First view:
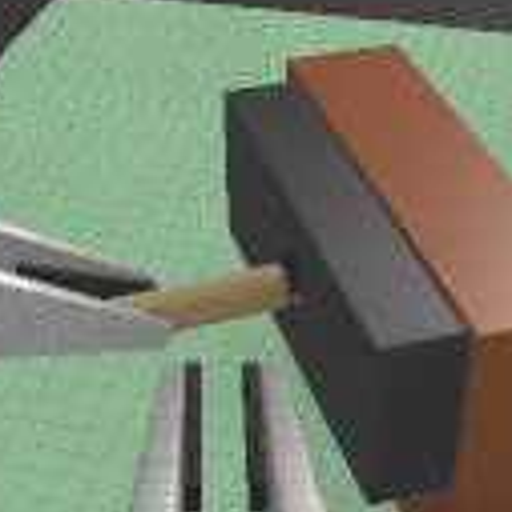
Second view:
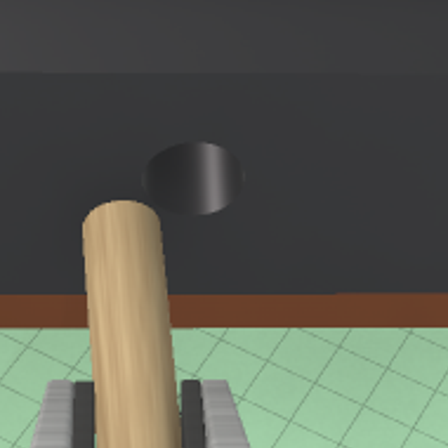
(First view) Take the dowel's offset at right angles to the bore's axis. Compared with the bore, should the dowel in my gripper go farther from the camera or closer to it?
It should go closer to the camera.

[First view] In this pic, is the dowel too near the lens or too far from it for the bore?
Too far

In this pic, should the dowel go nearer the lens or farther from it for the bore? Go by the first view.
Nearer

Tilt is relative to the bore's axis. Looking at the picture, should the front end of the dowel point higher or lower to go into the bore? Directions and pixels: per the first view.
lower

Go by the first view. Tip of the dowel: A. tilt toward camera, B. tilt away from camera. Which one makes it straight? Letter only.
A

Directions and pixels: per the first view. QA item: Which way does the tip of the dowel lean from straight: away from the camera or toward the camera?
The tip leans 2° away from the camera.

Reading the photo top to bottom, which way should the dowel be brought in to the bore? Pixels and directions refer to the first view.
Toward the top

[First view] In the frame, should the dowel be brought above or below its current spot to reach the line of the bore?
Above
